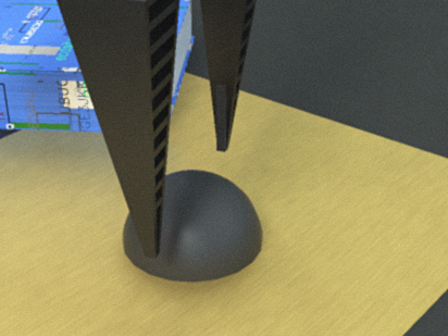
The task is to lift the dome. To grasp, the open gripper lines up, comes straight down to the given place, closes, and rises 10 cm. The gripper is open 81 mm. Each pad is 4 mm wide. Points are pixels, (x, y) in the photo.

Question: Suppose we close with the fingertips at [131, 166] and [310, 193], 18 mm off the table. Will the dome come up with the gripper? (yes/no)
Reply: no
